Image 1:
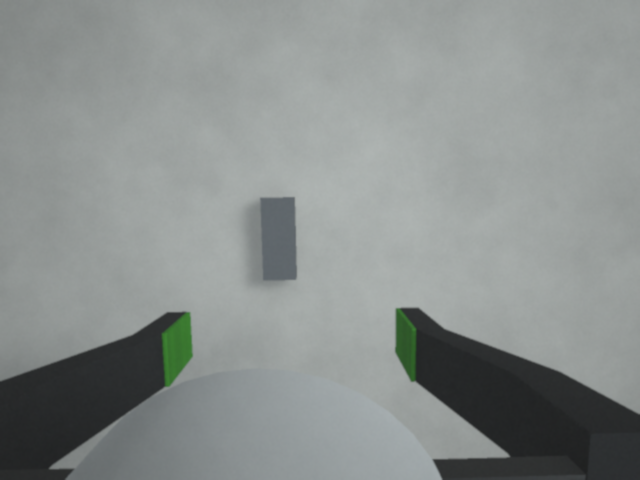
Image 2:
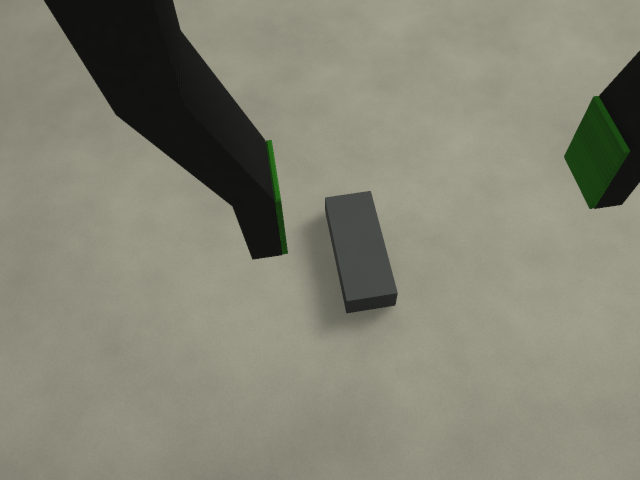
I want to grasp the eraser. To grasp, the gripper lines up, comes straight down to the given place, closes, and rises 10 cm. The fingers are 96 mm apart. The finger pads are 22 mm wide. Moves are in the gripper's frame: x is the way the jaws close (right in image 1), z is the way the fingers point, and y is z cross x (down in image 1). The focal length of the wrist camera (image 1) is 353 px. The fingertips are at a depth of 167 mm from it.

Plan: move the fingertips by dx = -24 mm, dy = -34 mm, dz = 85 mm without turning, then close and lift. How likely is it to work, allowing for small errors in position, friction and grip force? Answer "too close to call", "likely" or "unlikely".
likely

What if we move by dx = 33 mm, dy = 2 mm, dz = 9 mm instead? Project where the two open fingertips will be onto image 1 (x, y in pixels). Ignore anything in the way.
(264, 330) and (456, 326)

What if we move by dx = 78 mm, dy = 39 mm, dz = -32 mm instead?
(367, 455) and (605, 449)
